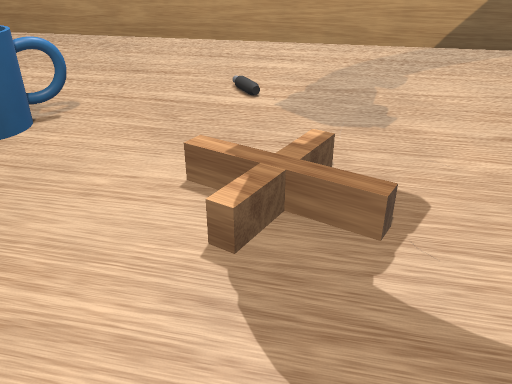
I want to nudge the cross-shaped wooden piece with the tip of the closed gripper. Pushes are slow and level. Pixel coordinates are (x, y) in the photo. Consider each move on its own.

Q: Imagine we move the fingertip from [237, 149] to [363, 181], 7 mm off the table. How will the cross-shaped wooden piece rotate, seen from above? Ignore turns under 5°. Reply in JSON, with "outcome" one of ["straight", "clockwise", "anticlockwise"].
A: {"outcome": "clockwise"}

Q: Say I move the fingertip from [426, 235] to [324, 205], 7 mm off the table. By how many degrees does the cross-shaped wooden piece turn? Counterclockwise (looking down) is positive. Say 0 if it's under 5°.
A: 0

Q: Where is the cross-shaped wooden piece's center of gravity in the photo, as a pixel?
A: [279, 181]

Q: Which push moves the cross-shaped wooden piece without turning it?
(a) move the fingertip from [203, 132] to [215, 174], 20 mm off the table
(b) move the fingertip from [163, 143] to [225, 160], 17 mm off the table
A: (b)

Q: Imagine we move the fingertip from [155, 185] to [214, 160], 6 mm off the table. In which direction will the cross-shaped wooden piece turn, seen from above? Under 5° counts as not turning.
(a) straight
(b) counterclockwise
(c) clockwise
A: c

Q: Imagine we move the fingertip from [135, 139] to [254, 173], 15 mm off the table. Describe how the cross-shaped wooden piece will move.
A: It slides along with almost no turn.

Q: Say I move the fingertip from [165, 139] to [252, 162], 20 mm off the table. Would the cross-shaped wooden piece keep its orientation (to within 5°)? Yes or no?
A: Yes

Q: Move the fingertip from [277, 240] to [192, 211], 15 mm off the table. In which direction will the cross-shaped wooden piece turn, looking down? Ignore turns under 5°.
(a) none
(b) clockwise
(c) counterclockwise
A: b

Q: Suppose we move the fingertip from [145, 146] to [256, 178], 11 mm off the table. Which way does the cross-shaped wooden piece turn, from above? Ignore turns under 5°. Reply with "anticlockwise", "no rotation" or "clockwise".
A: no rotation

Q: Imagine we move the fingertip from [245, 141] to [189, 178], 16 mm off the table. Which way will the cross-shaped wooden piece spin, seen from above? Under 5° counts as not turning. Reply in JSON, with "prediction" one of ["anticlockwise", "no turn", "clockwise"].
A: {"prediction": "anticlockwise"}

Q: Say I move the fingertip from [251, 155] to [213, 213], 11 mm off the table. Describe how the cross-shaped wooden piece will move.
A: It slides, and turns counterclockwise by about 50° (seen from above).

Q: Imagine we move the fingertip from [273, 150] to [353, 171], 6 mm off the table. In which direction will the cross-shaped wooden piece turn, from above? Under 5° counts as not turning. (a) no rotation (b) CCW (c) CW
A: c

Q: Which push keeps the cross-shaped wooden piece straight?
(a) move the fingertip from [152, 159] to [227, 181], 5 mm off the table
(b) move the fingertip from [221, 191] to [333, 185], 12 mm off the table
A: (a)
